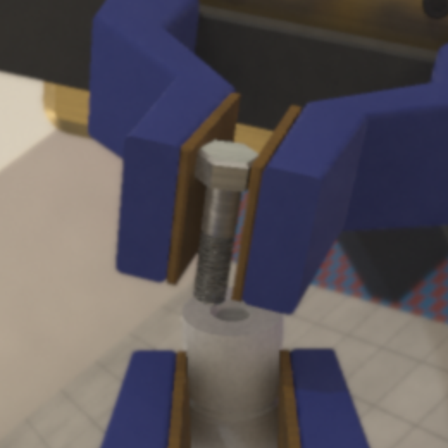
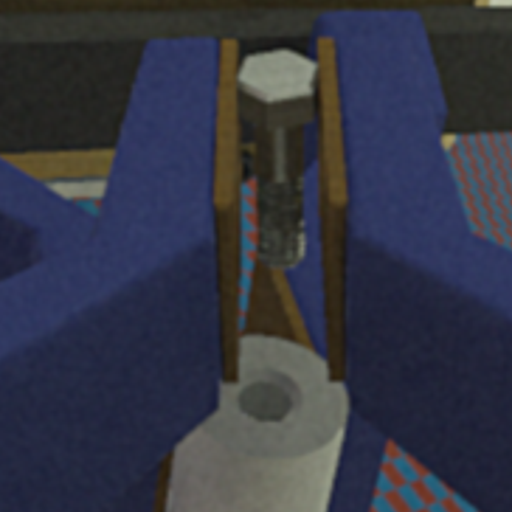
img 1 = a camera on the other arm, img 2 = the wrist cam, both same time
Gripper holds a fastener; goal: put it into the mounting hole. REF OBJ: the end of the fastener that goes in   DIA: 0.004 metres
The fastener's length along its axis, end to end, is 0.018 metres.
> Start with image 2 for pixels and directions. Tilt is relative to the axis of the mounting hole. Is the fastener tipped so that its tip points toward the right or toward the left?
Its tip points toward the right.
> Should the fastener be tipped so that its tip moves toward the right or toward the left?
Its tip should move toward the left.
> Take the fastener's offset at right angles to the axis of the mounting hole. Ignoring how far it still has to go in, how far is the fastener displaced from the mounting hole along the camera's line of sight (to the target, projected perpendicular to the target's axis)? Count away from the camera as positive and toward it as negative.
+9 mm
